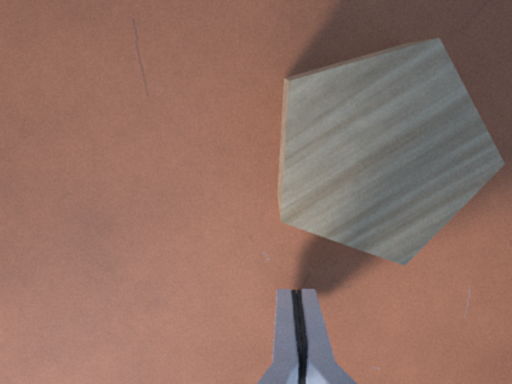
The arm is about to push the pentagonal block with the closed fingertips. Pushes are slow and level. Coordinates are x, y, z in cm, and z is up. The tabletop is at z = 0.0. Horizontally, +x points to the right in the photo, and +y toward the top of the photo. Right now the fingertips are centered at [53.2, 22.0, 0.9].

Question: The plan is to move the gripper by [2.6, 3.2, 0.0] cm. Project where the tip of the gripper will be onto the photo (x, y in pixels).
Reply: [388, 213]

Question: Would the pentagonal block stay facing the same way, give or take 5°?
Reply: No
